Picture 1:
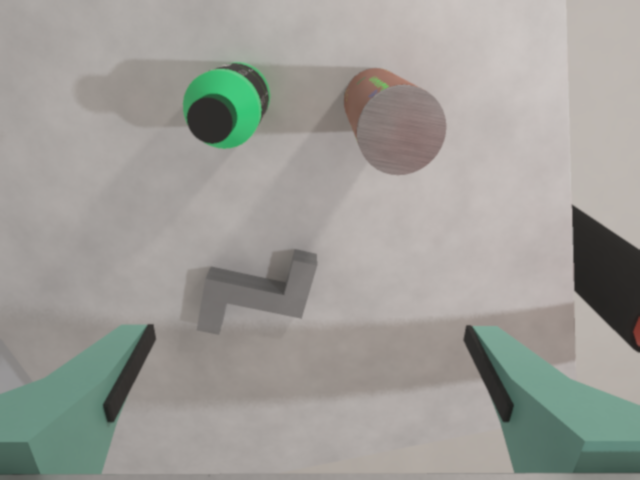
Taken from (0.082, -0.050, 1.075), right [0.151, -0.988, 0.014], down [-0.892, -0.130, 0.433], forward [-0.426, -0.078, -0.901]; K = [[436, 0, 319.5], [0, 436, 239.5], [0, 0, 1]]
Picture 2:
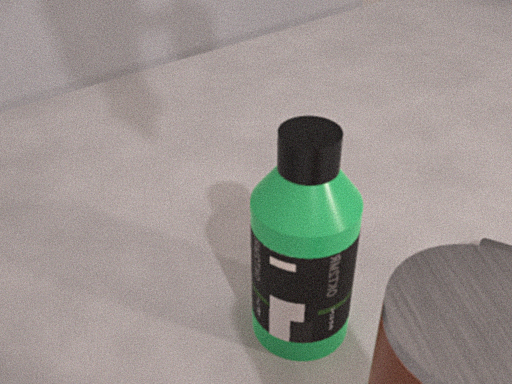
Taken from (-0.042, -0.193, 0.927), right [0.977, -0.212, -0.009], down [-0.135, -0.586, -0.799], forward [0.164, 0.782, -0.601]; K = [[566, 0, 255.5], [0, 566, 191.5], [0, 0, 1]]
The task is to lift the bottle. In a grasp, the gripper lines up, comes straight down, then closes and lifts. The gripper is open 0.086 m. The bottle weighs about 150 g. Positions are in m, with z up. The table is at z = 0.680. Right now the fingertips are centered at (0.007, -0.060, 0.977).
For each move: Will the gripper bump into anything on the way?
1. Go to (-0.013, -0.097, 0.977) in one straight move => No.
